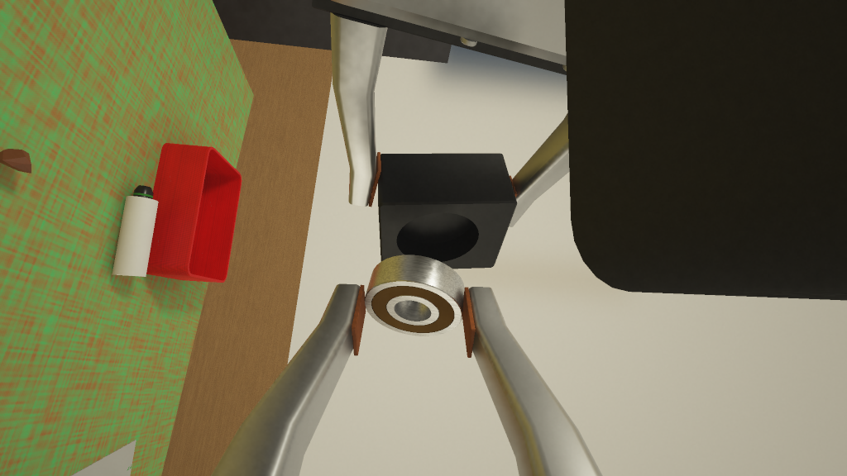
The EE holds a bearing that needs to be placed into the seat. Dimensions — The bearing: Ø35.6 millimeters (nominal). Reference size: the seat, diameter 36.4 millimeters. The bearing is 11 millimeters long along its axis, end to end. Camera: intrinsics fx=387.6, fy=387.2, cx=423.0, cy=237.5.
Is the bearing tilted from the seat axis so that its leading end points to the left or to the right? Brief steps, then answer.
Leading end at (417, 285)
10 mm back along its center line: (413, 308)
If it were straight, that would be at (419, 309)
The difference has a component of 5.8 px to the left
At about 2.76 px/mm, that's 5.8 / 2.76 = 2.1 mm
Its rear end leans asin(2.1 / 10) = 12° that way, so its leading end points to the right
Answer: Right
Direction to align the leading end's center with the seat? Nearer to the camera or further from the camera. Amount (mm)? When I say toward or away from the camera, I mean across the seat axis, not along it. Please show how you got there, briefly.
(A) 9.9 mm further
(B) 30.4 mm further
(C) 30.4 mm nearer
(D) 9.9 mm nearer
Leading end at (417, 285), seat at (437, 239)
Gap along the axis ≈ 28.1 mm
Pushed straight in, it lands at (413, 228)
Its miss has a component of 14.0 px nearer to the camera
Scale that way ≈ 1.41 px/mm
Offset = 14.0 / 1.41 = 9.9 mm
Answer: A
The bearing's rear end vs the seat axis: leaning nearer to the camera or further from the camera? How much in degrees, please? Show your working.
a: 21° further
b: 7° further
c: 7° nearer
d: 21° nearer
Leading end at (417, 285)
10 mm back along its center line: (413, 308)
If it were straight, that would be at (419, 309)
The difference has a component of 1.5 px nearer to the camera
At about 1.26 px/mm, that's 1.5 / 1.26 = 1.2 mm
Its rear end leans asin(1.2 / 10) = 7° that way, so its leading end points further from the camera
Answer: c
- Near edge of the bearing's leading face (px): (414, 255)
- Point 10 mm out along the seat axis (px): (440, 258)
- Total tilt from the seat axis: 14°
